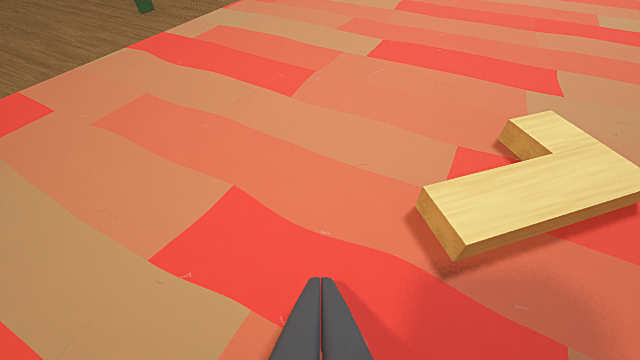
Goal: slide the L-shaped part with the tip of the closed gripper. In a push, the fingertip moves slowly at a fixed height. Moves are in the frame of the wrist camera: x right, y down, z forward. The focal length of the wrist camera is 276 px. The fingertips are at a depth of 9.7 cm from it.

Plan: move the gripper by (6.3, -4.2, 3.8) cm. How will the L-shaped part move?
It slides, and turns clockwise by about 10° (seen from above).
